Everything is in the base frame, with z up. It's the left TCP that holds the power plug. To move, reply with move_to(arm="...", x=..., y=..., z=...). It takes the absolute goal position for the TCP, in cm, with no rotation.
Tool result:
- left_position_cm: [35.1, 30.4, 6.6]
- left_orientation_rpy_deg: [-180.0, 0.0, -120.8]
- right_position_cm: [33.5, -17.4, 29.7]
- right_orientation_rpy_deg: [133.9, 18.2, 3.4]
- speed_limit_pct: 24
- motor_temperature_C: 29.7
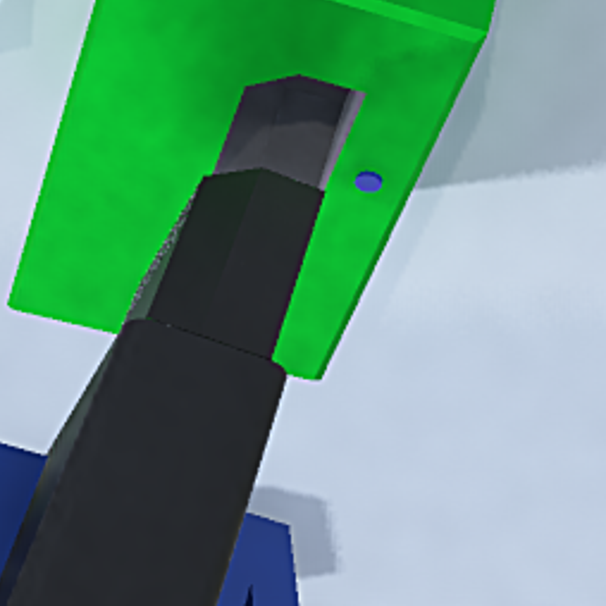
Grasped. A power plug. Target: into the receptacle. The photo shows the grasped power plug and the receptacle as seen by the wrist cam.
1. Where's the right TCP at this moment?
[33.5, -17.4, 29.7]
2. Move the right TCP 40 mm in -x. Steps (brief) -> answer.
Now at [33.5, -17.4, 29.7]
Move by [-4.0, 0.0, 0.0]
x: 33.5 - 4.0 = 29.5
y: -17.4 + 0.0 = -17.4
z: 29.7 + 0.0 = 29.7
Answer: move_to(arm="right", x=29.5, y=-17.4, z=29.7)
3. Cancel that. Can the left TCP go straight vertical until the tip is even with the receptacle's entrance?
move_to(arm="left", x=35.1, y=30.4, z=5.7)
